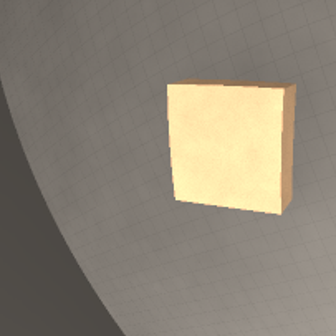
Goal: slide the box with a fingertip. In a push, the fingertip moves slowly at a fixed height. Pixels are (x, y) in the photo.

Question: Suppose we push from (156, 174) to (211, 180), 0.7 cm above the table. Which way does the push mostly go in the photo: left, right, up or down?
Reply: right

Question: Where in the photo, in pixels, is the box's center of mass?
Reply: (229, 143)

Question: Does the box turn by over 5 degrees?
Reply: Yes.
